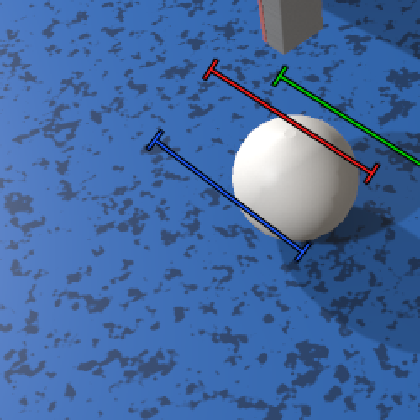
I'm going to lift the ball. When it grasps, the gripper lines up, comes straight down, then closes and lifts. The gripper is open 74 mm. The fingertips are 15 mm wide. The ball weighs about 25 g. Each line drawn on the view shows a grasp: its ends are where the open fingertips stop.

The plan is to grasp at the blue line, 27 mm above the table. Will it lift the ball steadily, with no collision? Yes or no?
No
